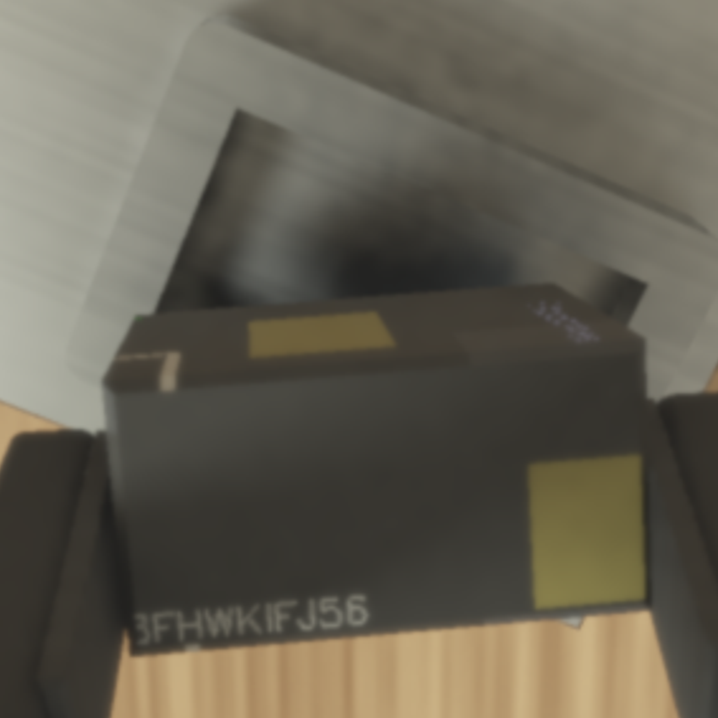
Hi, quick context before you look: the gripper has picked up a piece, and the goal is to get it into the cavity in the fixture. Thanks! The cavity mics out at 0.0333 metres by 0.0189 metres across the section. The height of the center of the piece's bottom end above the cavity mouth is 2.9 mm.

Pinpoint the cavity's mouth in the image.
(394, 311)
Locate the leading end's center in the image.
(353, 405)
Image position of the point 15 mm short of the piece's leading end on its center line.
(369, 453)
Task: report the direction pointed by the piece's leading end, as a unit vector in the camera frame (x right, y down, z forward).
[-0.06, -0.18, 0.98]
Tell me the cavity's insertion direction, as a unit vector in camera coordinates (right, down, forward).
[0.00, -0.30, 0.95]
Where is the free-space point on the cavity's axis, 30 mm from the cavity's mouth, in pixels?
(415, 455)
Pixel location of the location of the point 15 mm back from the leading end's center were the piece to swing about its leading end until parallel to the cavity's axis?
(355, 481)
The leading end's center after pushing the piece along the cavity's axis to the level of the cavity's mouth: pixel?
(352, 392)
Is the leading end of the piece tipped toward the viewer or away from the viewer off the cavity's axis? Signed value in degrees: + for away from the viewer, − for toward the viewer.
+7
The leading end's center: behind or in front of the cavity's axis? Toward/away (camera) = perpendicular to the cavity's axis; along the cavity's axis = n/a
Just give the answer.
Behind
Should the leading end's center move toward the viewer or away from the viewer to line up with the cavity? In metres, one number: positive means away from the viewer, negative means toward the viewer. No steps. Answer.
-0.006
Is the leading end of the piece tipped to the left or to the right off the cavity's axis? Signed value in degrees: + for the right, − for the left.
-4
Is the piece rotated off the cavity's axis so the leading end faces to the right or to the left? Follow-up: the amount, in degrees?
Left, 4°
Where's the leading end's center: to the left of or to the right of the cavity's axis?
Left
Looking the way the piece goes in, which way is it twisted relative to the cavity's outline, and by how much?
Counterclockwise, 27°
